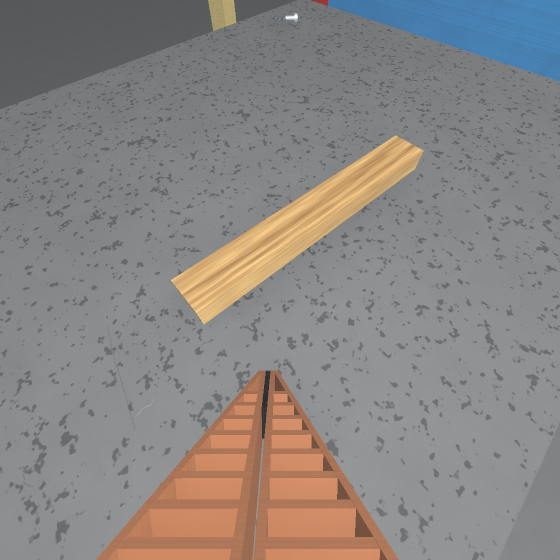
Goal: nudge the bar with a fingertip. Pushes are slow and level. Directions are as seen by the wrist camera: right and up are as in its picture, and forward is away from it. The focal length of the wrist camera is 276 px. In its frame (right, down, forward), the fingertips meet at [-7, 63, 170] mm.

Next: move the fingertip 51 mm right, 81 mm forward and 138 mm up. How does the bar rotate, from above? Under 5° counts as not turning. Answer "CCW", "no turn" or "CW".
no turn

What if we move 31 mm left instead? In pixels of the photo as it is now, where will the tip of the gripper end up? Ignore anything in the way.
[218, 382]

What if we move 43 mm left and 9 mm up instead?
[198, 369]

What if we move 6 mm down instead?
[268, 392]

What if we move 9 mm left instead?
[254, 383]
